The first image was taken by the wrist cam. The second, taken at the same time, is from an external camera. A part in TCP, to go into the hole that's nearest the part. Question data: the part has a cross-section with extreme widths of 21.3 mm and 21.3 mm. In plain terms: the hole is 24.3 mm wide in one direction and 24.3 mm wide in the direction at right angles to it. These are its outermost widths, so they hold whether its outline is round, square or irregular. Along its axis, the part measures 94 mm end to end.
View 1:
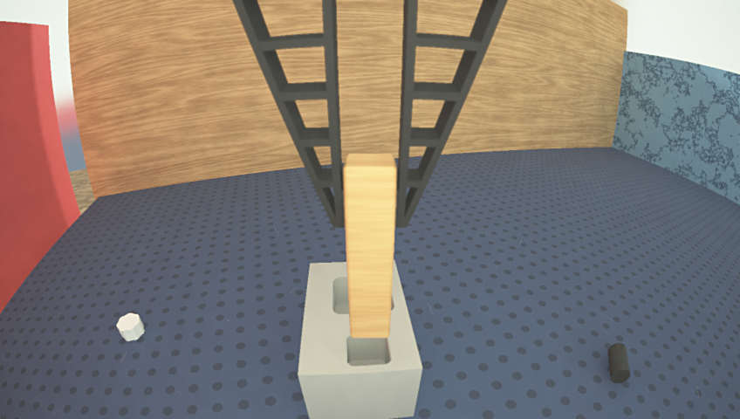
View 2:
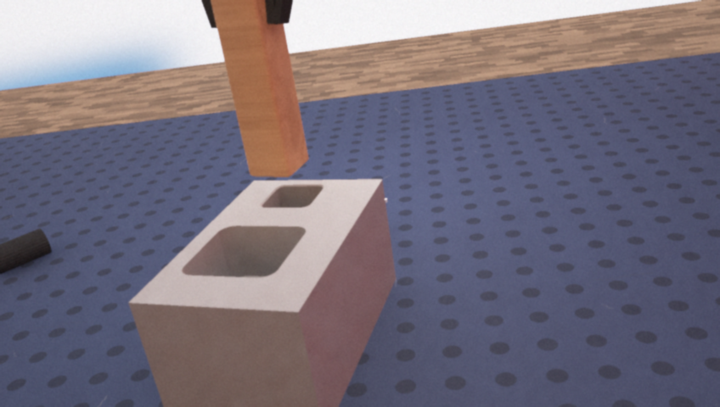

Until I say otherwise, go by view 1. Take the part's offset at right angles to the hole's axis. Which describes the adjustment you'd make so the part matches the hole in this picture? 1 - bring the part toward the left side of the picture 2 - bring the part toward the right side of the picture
1
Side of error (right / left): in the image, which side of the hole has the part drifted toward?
Right
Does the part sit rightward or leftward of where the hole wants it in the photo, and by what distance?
Rightward, 1.3 mm
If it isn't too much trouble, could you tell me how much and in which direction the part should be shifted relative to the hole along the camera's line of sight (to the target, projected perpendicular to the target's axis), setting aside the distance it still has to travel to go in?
3.9 mm toward the camera
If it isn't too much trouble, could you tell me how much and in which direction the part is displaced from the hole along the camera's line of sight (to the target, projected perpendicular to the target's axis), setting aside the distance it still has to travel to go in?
3.9 mm away from the camera
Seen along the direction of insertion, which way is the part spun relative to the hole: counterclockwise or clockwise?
It's spun clockwise.
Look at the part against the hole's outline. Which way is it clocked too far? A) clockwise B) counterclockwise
A
